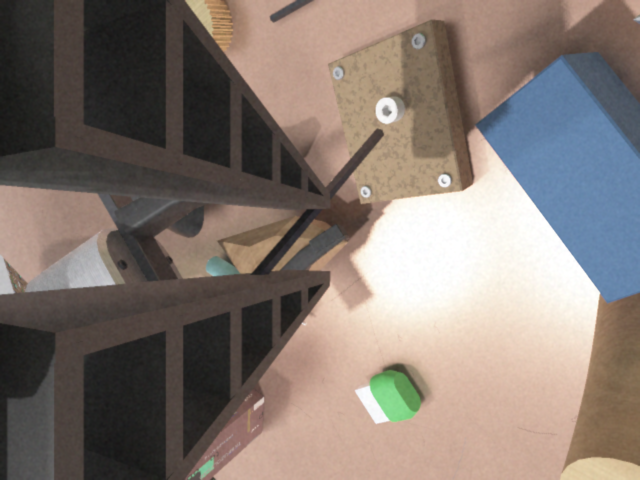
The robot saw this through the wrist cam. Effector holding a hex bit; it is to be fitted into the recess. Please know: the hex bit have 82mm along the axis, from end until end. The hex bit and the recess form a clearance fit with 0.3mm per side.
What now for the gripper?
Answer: Tilt the hex bit's tail end 21° up in the image, pivoting on its tip. Roll it 2° counterclockwise, as seen from its tail end. Shift the hex bit 7.1 mm up in the image and 7.1 mm farther from the camera. Then push it straight in.
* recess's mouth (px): (386, 110)
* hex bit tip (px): (379, 132)
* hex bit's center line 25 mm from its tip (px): (346, 172)
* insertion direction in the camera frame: [0.63, -0.33, 0.70]
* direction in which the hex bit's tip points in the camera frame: [0.51, -0.64, 0.57]
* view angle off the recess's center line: 31°
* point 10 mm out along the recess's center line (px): (372, 113)
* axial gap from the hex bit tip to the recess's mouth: 19.3 mm
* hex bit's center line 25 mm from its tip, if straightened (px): (336, 144)
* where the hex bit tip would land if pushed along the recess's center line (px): (405, 125)
